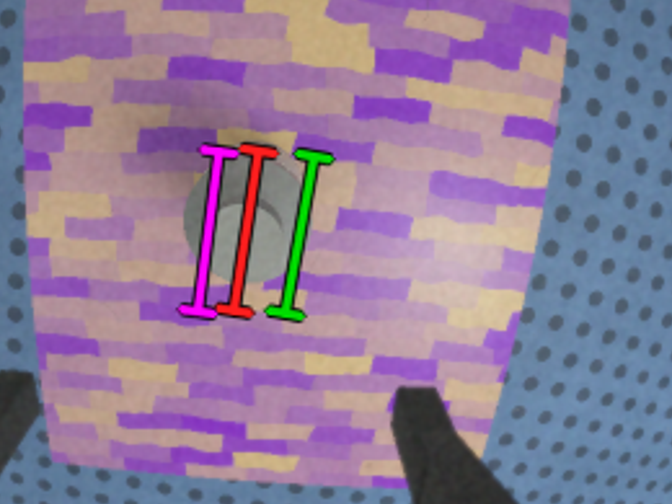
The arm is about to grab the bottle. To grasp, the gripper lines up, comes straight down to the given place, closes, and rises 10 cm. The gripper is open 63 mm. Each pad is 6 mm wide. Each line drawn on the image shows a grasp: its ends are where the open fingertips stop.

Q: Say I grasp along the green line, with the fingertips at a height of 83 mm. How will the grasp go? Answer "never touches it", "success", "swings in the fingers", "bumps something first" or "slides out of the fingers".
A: slides out of the fingers
